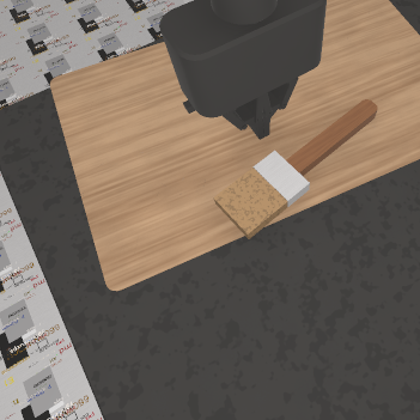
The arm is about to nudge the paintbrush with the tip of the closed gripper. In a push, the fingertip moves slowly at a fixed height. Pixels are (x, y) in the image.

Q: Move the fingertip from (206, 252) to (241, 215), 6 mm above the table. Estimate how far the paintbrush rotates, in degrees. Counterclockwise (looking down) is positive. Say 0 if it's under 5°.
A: 0
